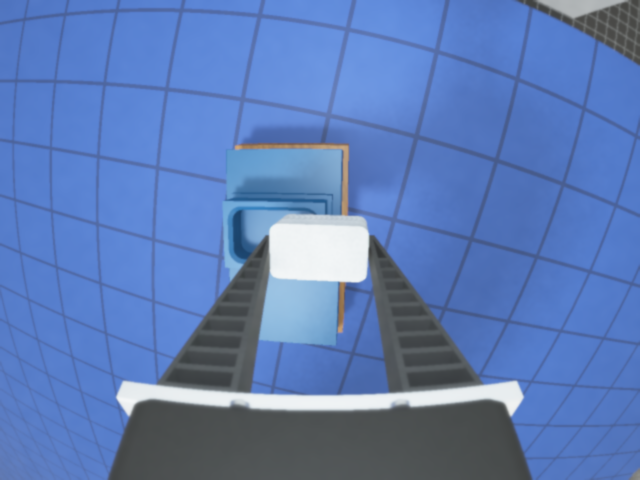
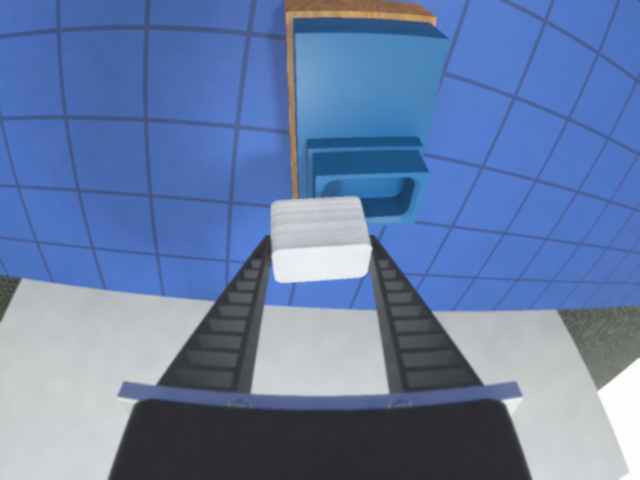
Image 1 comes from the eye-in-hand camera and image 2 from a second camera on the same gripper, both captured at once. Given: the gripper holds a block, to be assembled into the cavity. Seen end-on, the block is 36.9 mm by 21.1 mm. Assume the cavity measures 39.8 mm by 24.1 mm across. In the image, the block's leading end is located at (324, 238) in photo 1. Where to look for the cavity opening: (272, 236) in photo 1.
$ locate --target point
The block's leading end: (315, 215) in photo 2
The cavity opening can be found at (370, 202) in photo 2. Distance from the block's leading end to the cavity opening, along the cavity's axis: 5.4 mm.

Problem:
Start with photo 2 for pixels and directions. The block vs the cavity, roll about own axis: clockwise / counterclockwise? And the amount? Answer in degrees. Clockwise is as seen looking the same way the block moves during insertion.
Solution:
0.0°

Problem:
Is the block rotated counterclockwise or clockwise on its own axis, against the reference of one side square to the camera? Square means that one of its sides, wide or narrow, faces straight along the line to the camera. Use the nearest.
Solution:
Clockwise

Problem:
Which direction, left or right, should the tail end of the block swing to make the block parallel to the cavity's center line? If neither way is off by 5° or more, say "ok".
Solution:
ok
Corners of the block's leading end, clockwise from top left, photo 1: (282, 213), (367, 216), (365, 263), (282, 260)
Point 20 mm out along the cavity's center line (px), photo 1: (261, 246)
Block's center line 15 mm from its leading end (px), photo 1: (320, 246)
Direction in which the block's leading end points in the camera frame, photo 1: [0.10, -0.21, 0.97]
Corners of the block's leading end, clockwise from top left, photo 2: (270, 200), (361, 195), (356, 229), (274, 234)
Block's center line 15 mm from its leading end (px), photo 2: (319, 243)
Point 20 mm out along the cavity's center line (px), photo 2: (379, 236)
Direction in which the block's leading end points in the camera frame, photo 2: [-0.10, -0.77, 0.63]
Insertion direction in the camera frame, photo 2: [-0.10, -0.77, 0.63]
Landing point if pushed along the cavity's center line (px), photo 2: (314, 206)
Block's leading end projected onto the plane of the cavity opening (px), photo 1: (325, 236)
